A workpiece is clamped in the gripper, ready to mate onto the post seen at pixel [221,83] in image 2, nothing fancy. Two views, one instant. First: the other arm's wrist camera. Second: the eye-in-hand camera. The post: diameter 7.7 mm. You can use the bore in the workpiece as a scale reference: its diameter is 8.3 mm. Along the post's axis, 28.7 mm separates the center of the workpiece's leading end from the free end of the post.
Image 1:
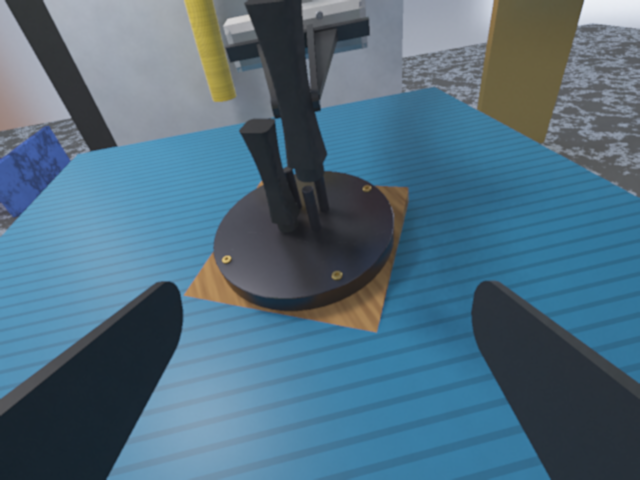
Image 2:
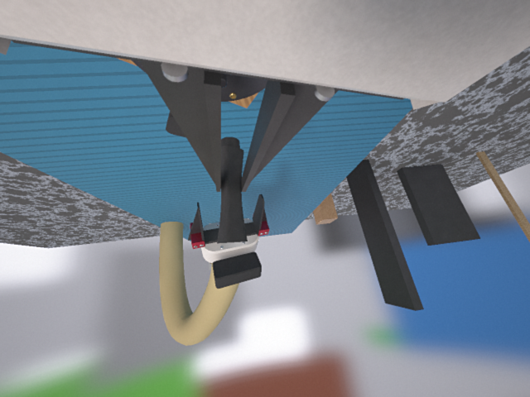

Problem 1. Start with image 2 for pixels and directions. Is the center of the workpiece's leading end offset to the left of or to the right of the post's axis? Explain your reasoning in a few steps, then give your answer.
Leading end at [230, 141], post at [221, 83]
Gap along the axis ≈ 28.7 mm
Pushed straight on, it lands at [229, 111]
Its miss has a component of 7.9 px right
Scale that way ≈ 1.31 px/mm
Offset = 7.9 / 1.31 = 6.0 mm
Answer: right
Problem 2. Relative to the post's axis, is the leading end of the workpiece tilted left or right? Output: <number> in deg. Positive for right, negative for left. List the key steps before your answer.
Leading end at [230, 141]
50 mm back along its center line: [231, 201]
If it were straight, that would be at [231, 201]
The difference has a component of 0.5 px right
At about 1.35 px/mm, that's 0.5 / 1.35 = 0.4 mm
Its back end leans asin(0.4 / 50) = 0° that way
Answer: 0
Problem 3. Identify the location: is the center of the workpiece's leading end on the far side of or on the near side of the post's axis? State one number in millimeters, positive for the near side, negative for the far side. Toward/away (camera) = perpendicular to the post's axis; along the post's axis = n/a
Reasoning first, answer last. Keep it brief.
Image 2: leading end at [230, 141], post at [221, 83]
Image 1: leading end at [310, 173], post at [307, 188]
Let g be the gap along the axis, d the offset away from image 2's camera, and s the offset to the right in image 2
s ≈ 6.0 mm
In image 2 it looks 39.9 mm out along the axis: 0.7 g + 0.72 d - 0.02 s = 39.9
In image 1 it looks 7.0 mm out along the axis: 0.82 g - 0.58 d - 0.05 s = 7.0
Solving: g = 28.6 mm, d = 27.8 mm
Answer: -27.8
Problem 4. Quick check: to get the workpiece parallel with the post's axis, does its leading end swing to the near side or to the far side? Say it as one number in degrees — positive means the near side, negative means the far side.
-1
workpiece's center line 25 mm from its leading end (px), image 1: [301, 131]
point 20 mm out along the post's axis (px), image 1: [300, 162]
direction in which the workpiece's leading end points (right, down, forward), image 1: [0.15, 0.68, 0.71]
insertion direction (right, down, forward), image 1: [0.16, 0.70, 0.70]
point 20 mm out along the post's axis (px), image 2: [221, 107]
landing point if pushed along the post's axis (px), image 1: [319, 214]
